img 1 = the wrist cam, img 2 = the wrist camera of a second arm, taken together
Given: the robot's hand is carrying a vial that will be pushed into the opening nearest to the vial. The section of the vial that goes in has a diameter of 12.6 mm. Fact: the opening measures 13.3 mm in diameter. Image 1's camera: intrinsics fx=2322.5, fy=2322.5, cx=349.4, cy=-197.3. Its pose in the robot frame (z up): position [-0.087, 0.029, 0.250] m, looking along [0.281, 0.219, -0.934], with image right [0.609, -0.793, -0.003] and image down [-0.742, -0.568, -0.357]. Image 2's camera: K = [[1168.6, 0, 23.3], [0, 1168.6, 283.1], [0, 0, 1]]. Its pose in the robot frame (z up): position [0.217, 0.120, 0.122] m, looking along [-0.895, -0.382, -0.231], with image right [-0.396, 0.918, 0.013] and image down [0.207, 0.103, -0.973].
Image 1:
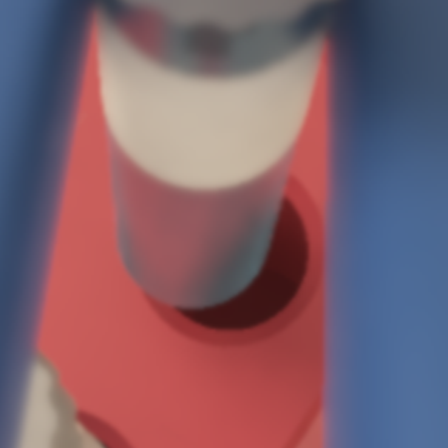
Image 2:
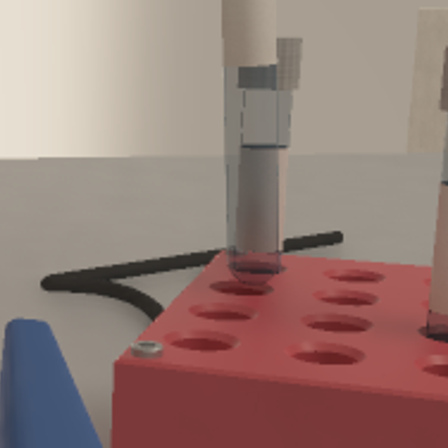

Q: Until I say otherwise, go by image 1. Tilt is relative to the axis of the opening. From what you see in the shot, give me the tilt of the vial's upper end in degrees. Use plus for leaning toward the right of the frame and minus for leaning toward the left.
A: 5°
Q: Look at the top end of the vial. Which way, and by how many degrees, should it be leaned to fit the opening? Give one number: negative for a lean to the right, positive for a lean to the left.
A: +5°
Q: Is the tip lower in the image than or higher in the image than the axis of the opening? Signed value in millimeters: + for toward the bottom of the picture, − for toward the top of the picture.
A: -0.3
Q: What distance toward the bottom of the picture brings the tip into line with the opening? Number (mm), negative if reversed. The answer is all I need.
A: +0.3
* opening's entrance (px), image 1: (230, 248)
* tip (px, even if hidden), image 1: (191, 242)
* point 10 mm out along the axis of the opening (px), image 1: (223, 226)
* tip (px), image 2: (254, 284)
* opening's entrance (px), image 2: (241, 287)
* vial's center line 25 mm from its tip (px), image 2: (252, 186)
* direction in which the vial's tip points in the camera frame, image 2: [0.07, 0.97, 0.25]
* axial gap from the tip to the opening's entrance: 0.8 mm
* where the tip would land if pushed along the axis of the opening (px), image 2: (253, 287)
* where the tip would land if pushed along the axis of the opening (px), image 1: (192, 244)
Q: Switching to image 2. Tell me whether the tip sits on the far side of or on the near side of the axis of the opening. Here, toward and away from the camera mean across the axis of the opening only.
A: far side
